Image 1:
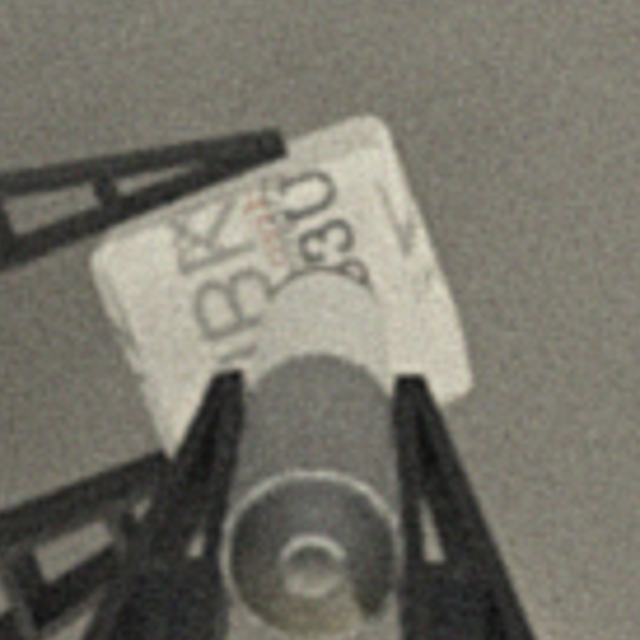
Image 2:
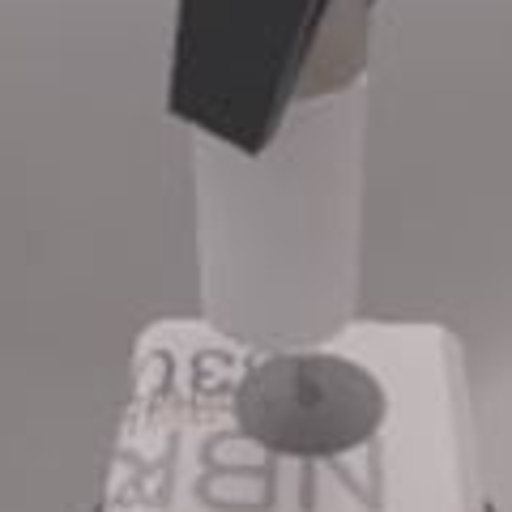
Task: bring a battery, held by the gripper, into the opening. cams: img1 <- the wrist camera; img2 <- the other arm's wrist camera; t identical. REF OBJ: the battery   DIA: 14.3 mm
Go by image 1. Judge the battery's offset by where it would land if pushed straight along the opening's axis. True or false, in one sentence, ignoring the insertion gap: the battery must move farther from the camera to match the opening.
True, it must move farther from the camera.
